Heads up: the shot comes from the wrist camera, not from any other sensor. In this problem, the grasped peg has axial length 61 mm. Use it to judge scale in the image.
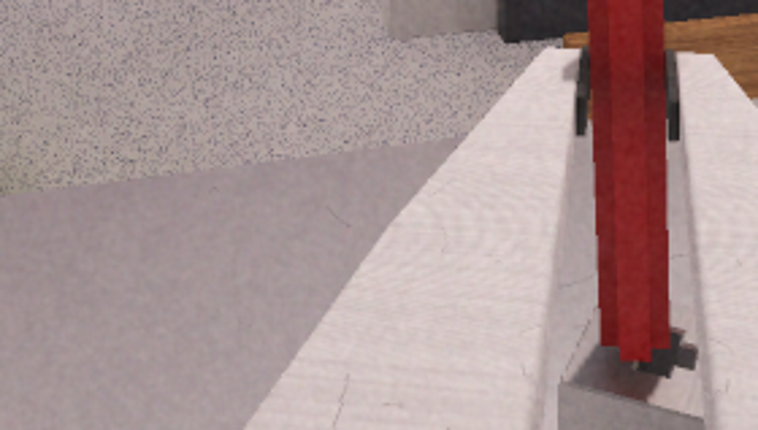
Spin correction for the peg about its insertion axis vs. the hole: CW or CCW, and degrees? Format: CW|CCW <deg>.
CW 14.4
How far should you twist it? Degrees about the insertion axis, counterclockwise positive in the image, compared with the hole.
-14.4
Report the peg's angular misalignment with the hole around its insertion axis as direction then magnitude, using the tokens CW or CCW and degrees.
CCW 14.4
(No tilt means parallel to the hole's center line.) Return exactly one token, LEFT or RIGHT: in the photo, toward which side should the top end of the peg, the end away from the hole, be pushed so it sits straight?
RIGHT
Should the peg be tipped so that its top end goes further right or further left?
right
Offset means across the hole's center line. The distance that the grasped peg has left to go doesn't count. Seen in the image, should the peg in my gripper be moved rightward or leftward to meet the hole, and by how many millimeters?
Rightward, 3.5 mm
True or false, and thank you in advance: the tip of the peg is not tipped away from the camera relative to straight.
False
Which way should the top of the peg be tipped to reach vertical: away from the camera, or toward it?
away
